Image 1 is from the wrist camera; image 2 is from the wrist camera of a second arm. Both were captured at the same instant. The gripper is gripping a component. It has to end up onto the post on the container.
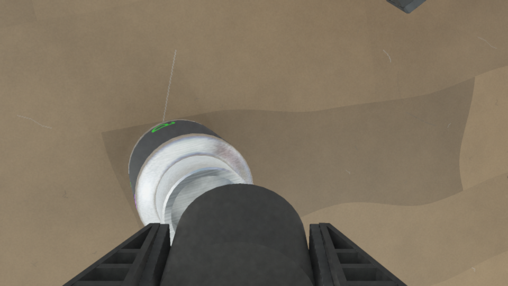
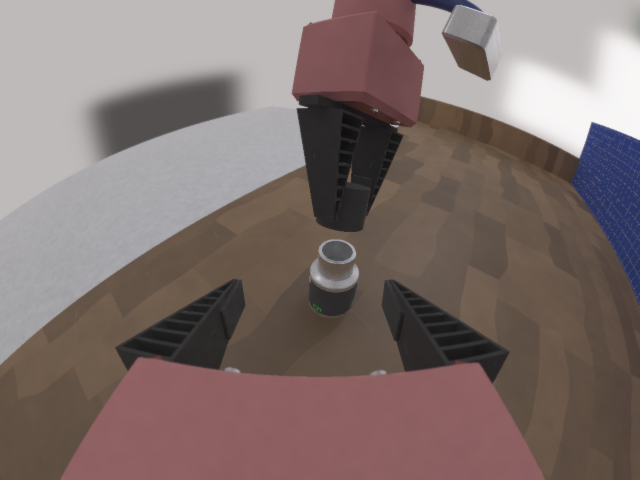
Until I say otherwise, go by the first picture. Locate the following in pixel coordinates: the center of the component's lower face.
[240, 242]
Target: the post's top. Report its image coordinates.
[210, 213]
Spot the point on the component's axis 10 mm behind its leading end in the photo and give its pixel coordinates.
[239, 263]
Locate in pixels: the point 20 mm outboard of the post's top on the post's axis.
[225, 236]
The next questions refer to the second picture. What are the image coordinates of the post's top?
[337, 250]
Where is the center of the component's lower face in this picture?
[339, 224]
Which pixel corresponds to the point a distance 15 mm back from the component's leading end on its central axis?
[343, 203]
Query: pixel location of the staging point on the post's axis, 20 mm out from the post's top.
[340, 230]
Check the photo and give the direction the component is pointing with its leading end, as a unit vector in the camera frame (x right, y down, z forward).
[-0.14, 0.93, 0.34]
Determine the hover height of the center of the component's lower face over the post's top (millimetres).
27.1
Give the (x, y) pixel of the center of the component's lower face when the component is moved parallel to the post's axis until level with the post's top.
[336, 252]
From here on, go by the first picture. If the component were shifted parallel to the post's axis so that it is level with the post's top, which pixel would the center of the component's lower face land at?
[217, 211]
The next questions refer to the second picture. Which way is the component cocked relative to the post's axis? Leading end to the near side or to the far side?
near side
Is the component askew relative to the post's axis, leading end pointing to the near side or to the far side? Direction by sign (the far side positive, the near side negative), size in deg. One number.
-19
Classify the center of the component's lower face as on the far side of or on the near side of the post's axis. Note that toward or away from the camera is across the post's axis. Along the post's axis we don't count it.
near side
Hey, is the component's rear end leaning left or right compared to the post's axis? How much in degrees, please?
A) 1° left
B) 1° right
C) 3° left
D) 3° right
D
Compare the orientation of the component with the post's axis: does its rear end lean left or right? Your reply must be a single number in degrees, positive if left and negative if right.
-3
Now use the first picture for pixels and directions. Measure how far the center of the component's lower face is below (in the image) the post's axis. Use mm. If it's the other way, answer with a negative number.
-0.5
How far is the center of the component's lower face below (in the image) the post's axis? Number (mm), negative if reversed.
-0.5
